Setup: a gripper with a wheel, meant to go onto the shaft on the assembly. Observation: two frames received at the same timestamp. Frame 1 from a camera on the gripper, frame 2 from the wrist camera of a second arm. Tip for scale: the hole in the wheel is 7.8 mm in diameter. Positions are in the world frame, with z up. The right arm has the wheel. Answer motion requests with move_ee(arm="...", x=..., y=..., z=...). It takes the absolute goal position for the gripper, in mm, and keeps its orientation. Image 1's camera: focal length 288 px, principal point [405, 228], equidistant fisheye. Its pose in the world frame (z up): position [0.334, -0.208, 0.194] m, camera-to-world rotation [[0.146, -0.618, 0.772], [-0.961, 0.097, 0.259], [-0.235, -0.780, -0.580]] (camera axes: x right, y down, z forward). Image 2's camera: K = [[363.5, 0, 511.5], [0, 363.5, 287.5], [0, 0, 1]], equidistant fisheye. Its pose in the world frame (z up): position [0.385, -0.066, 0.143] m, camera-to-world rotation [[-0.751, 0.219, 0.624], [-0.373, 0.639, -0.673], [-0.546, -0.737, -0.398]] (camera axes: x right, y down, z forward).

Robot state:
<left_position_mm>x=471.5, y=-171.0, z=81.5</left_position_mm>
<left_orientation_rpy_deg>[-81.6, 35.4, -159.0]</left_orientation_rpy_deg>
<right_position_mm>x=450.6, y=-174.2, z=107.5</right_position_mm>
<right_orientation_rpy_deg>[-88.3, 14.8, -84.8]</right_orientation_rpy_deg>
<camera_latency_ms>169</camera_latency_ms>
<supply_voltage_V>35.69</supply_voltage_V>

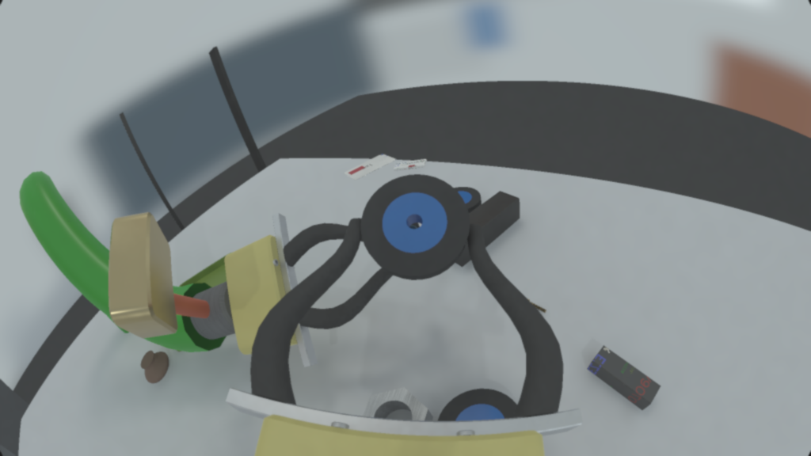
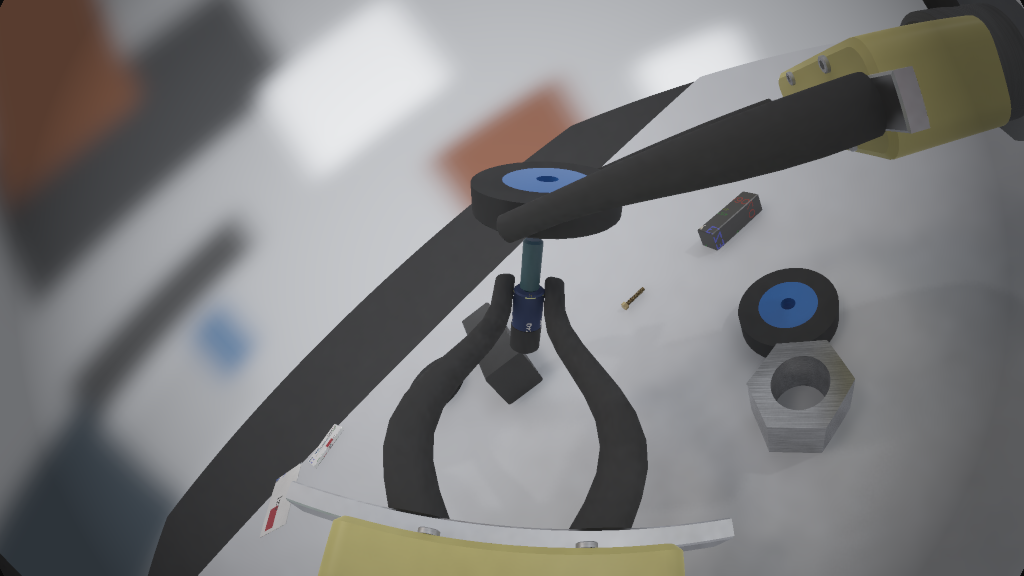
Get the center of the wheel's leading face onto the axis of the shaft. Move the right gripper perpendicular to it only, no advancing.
move_ee(arm="right", x=453.1, y=-172.1, z=109.8)
